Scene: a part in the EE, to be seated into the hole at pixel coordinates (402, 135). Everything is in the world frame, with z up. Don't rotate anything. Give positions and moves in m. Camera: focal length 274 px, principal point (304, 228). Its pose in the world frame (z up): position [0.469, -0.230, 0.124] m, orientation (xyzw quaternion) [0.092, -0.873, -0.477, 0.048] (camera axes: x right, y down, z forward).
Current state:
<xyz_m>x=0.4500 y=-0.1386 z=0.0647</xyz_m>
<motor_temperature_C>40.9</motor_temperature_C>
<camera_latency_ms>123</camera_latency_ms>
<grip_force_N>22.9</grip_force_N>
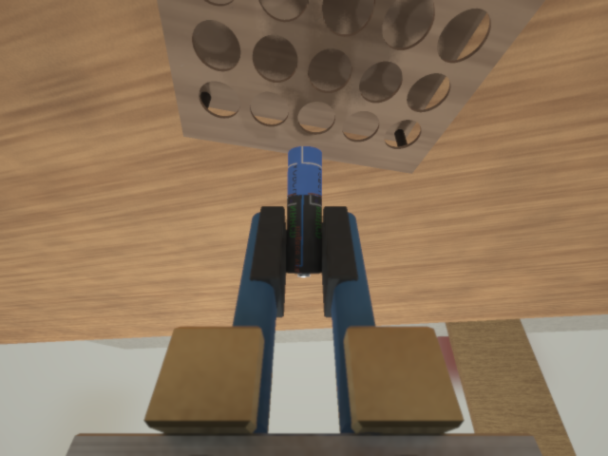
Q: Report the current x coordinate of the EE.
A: 0.4500
